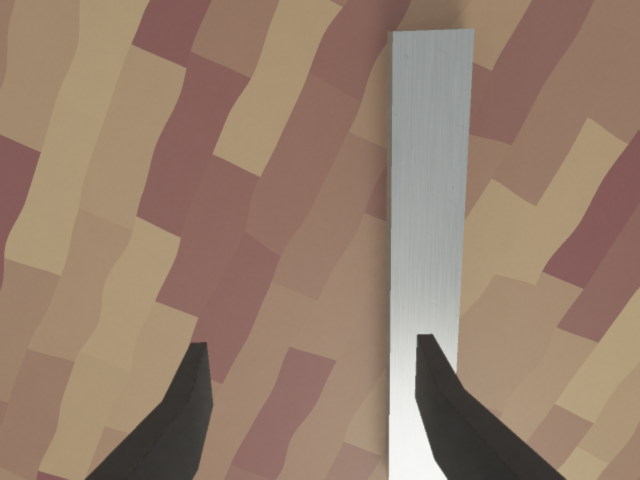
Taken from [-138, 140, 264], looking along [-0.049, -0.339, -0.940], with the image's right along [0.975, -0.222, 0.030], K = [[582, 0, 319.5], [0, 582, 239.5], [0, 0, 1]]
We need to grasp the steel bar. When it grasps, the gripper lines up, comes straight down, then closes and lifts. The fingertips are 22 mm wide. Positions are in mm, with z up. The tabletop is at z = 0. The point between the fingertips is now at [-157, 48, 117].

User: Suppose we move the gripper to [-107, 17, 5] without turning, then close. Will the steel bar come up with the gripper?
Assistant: Yes.

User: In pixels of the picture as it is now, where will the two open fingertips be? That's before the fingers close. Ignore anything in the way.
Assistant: [361, 276] and [484, 272]
